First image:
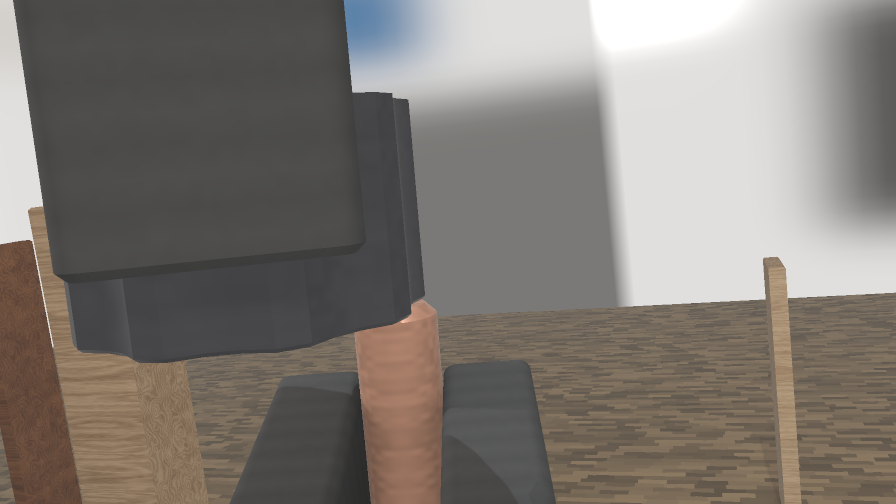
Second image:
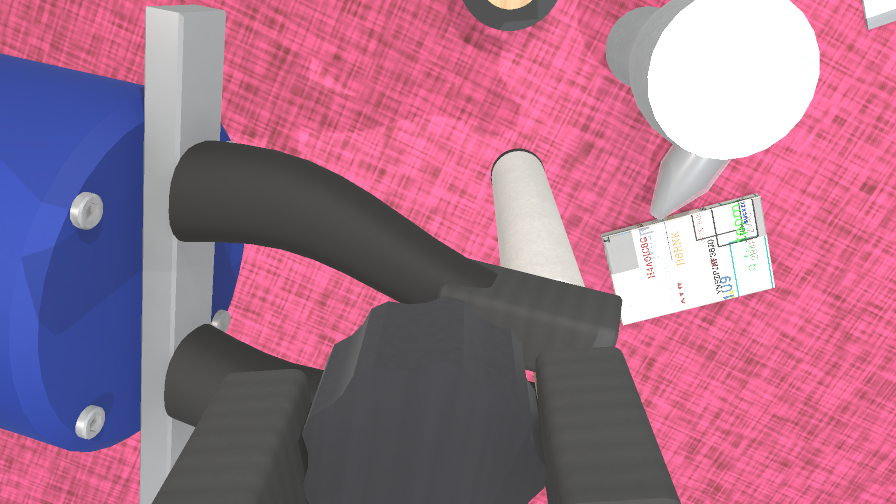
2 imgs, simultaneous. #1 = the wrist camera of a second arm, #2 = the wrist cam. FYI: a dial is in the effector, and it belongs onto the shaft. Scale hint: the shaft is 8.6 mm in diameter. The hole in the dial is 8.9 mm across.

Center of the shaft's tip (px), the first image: (394, 304)
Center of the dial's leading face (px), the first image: (259, 316)
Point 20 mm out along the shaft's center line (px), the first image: (376, 106)
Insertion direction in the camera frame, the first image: [0.08, 0.99, 0.13]
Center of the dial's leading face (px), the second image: (429, 389)
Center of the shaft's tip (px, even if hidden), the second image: (578, 449)
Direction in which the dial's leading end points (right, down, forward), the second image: [0.03, -0.36, 0.93]
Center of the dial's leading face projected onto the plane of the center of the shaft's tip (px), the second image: (430, 373)
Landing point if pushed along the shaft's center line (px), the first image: (264, 365)
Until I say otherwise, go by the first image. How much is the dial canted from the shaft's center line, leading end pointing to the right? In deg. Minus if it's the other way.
0
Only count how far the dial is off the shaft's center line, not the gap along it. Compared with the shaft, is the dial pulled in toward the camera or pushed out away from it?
Pulled in
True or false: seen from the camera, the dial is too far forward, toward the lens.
True
